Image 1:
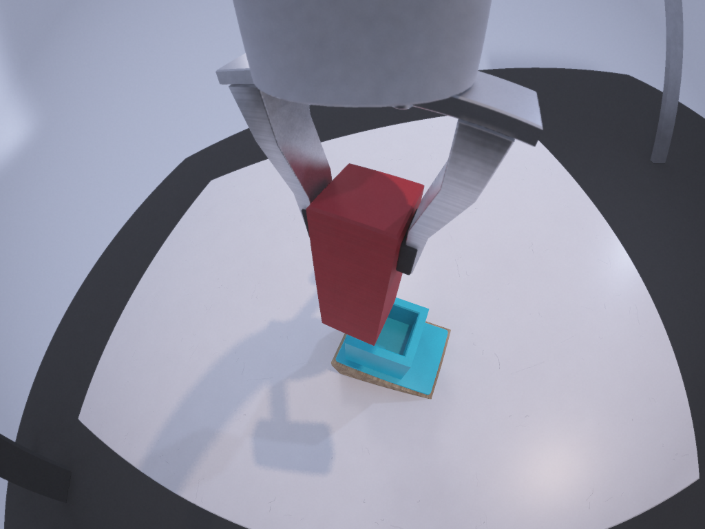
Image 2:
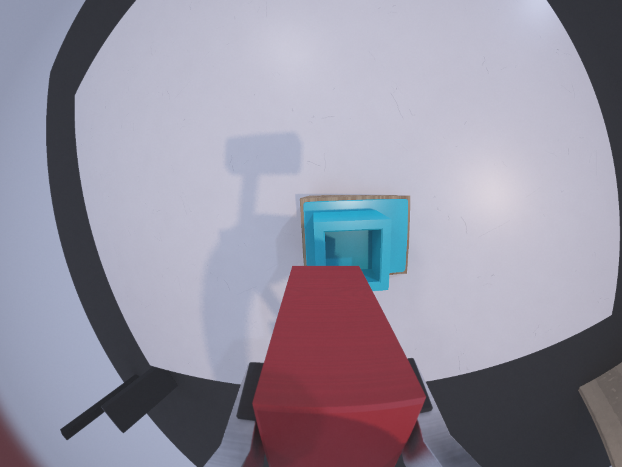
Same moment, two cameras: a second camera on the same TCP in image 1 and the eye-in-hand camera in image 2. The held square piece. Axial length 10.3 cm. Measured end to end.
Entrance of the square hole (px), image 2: (353, 258)
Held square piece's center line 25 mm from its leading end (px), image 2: (326, 315)
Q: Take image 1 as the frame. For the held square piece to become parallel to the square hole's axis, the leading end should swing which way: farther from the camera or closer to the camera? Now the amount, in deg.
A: 3° farther
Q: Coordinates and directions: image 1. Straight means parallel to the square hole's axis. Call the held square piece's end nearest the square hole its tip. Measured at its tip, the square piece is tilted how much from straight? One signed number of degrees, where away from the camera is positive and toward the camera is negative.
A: -3°
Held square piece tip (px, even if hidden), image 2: (325, 295)
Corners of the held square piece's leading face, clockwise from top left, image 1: (347, 283), (392, 302), (373, 344), (324, 323)
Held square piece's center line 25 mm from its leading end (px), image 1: (361, 293)
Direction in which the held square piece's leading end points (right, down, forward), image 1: [-0.03, 0.63, 0.78]
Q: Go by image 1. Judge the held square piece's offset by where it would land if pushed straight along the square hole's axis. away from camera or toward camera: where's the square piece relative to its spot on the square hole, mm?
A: toward camera, 8.1 mm
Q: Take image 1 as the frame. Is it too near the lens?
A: Yes
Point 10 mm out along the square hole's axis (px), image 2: (356, 263)
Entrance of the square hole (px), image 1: (389, 325)
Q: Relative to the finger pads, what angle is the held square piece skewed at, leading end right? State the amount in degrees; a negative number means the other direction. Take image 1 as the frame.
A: 1
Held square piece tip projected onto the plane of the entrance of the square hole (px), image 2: (323, 275)
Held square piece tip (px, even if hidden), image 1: (359, 312)
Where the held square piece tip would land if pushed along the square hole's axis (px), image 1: (358, 329)
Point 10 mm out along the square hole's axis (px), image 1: (390, 320)
